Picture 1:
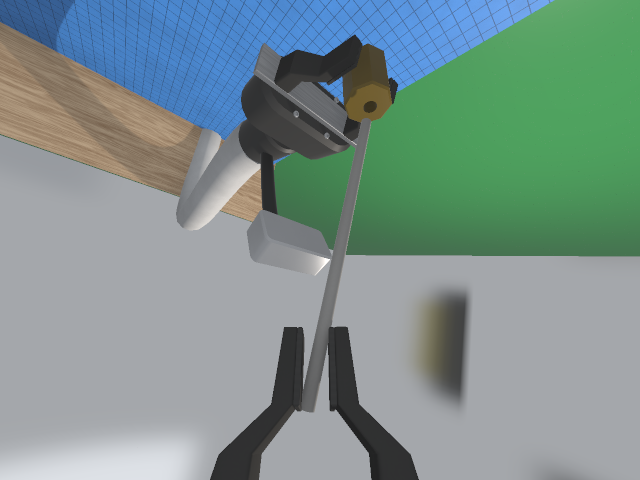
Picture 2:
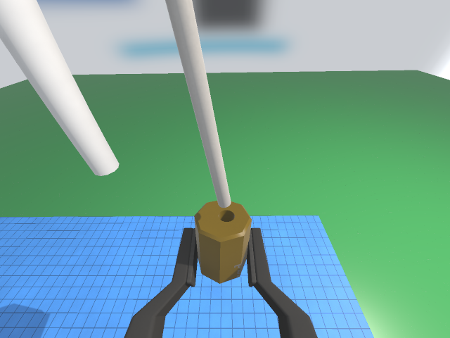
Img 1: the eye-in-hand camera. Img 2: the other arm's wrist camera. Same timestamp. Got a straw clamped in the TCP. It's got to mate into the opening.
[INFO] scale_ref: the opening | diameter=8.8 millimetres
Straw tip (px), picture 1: [366, 122]
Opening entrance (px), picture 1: [370, 107]
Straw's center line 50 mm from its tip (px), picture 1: [353, 186]
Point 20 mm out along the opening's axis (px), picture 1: [372, 130]
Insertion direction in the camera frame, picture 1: [0.00, -0.93, 0.37]
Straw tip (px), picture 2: [224, 202]
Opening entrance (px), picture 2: [226, 215]
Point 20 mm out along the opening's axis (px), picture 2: [227, 184]
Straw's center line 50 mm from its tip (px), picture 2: [200, 96]
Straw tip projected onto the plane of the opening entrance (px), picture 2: [224, 220]
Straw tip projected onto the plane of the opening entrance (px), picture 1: [365, 109]

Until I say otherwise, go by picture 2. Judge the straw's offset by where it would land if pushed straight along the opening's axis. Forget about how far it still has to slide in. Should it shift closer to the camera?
No

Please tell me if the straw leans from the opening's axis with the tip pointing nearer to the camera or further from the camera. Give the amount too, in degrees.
Further, 8°

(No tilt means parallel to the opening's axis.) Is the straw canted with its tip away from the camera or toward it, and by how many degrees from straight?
Tip away from the camera, 8°

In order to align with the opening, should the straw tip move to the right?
Yes

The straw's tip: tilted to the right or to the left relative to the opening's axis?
Right

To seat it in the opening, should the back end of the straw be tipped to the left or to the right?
right
